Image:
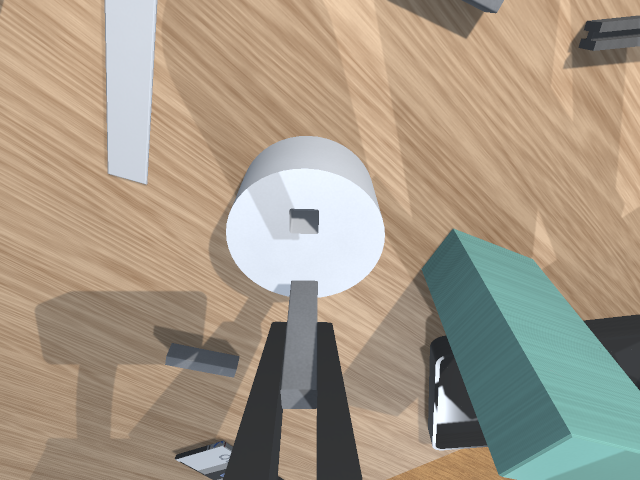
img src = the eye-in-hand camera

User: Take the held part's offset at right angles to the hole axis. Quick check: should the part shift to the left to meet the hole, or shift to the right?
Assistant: It should shift to the left.
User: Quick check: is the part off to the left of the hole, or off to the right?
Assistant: It's off to the right.
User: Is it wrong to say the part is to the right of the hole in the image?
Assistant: No
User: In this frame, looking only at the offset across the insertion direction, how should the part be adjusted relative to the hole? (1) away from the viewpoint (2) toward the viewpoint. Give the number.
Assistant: 2
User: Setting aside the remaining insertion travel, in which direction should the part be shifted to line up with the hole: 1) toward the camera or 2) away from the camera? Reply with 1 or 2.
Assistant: 1
